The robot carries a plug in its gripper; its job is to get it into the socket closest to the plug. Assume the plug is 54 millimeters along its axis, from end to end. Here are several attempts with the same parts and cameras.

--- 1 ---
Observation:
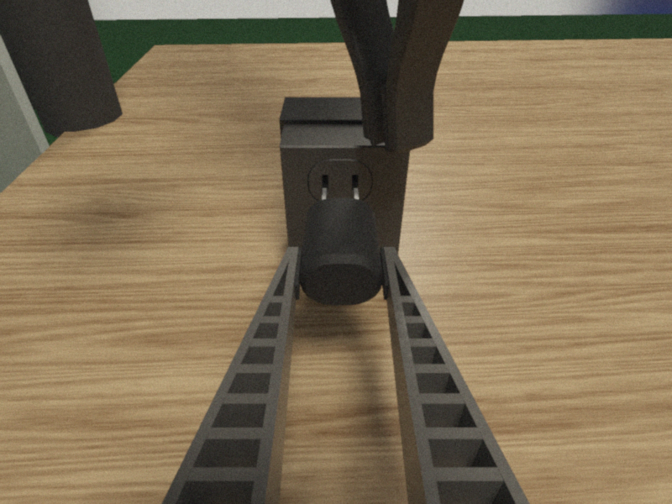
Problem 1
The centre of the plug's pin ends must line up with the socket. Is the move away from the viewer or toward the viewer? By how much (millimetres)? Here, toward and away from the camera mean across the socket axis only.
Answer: 0 mm
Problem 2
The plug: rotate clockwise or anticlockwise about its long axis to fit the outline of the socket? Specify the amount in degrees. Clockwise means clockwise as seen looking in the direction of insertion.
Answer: 0°
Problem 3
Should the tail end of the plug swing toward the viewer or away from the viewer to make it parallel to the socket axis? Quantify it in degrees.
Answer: 0°
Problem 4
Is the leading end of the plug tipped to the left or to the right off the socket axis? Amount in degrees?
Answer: 0°
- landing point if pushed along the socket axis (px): [339, 182]

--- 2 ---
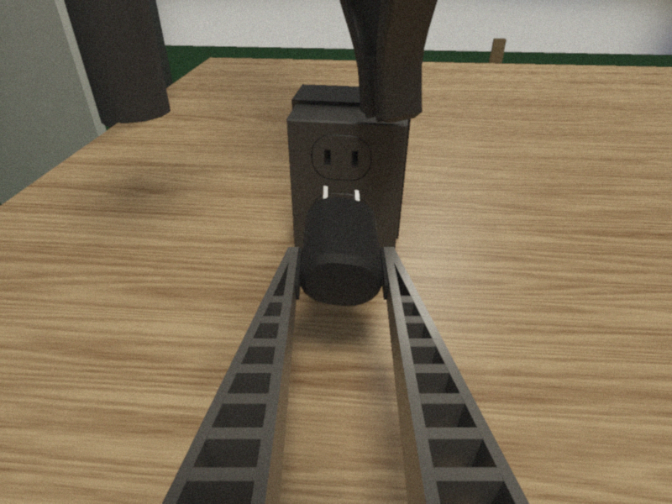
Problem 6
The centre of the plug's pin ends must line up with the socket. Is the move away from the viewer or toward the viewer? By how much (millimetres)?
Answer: 3 mm toward
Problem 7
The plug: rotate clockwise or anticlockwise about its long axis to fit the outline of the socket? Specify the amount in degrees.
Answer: 9° anticlockwise
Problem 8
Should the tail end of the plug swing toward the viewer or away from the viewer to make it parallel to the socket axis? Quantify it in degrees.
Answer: 2° toward
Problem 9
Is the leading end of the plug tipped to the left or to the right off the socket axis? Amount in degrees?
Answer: 8° left
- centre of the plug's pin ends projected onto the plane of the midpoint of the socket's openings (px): [347, 166]
